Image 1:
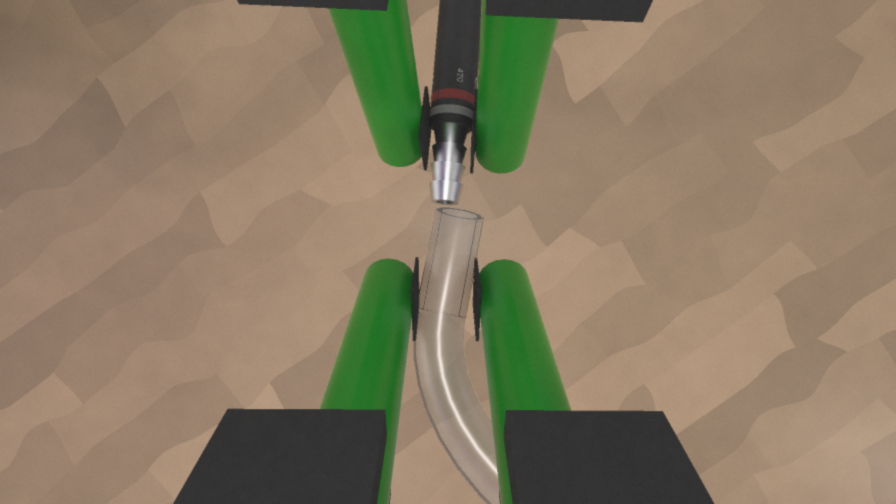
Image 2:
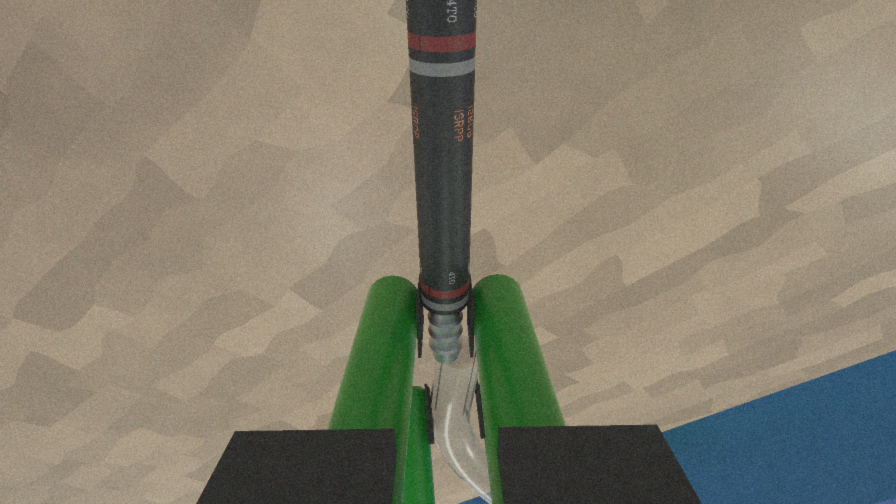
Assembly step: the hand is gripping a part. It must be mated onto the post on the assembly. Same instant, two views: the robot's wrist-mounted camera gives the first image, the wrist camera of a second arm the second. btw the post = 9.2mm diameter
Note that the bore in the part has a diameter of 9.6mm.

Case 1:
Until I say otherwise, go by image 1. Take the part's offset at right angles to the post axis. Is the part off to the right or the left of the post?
It's off to the right.
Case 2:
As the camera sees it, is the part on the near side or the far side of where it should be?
the far side
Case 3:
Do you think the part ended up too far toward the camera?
No
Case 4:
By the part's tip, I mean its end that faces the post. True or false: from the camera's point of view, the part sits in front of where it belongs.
False
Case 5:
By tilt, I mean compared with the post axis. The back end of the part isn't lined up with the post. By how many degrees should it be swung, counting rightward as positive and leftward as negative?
+6°
